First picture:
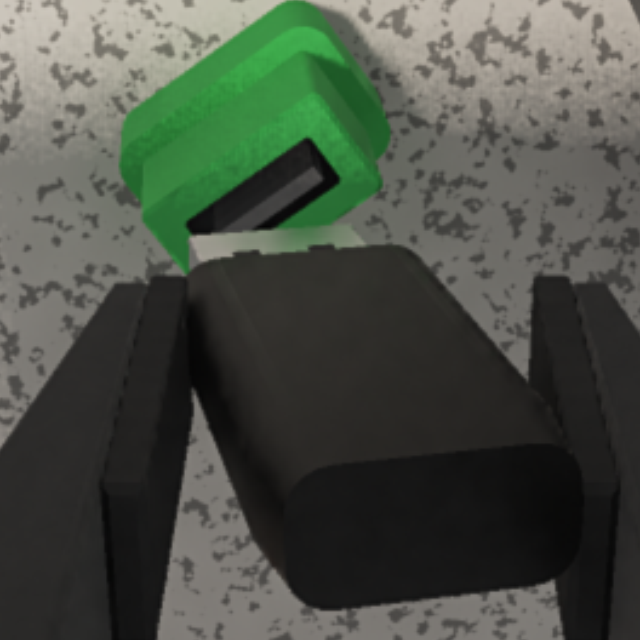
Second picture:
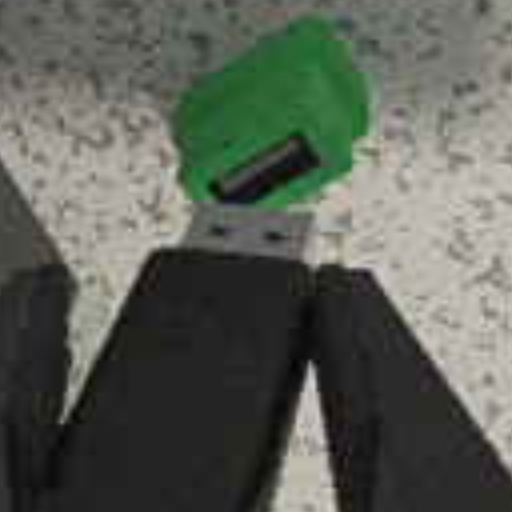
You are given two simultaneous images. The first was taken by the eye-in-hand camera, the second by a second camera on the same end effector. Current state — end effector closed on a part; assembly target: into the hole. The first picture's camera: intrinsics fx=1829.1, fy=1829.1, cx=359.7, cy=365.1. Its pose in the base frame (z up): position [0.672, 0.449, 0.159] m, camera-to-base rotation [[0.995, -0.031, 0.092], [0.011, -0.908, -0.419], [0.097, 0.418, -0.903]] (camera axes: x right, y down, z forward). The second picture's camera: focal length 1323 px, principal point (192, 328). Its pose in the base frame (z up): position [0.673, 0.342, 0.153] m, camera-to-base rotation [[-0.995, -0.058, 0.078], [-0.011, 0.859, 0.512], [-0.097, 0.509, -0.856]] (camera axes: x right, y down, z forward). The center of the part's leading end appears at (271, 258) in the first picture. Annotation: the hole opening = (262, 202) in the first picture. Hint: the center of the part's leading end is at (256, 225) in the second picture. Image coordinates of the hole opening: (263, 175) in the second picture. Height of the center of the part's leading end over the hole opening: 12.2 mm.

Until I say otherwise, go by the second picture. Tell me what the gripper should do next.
Tilt the part's back end 7.0° to the right and 4.6° toward the viewer, pivoting on its leading end. Turn it 34.6° anticlockwise, as seen from its back end. Then guide it straight in.
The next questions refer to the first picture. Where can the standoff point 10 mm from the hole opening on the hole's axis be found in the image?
(269, 248)
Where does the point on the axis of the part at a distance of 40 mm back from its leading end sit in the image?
(407, 480)
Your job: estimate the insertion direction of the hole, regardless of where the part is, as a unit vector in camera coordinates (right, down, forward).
[-0.10, -0.42, 0.90]
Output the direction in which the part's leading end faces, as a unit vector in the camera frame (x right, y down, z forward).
[-0.22, -0.35, 0.91]
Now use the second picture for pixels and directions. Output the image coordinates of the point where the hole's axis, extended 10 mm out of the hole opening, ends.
(258, 215)
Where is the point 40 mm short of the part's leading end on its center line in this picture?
(158, 488)
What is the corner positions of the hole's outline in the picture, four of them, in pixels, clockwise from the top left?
(204, 185), (299, 129), (323, 164), (228, 219)
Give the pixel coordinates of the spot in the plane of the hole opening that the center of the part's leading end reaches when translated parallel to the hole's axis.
(263, 175)
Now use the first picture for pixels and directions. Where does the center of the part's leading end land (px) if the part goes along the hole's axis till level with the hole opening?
(263, 201)
